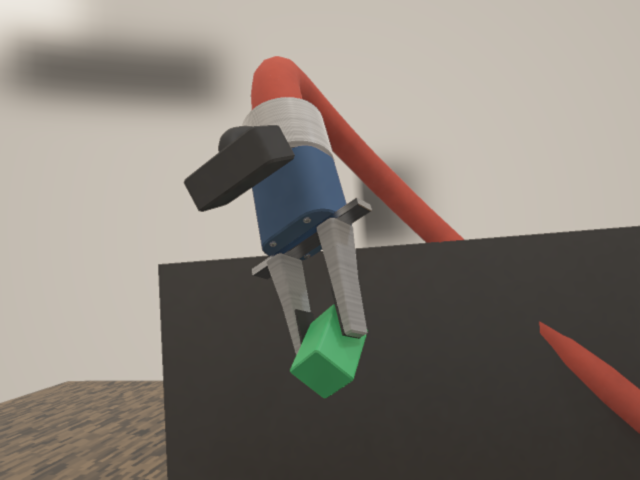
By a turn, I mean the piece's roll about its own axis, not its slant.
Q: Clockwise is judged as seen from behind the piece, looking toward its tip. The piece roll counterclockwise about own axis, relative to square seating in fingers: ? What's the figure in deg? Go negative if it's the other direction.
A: -10
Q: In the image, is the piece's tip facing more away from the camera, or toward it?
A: toward
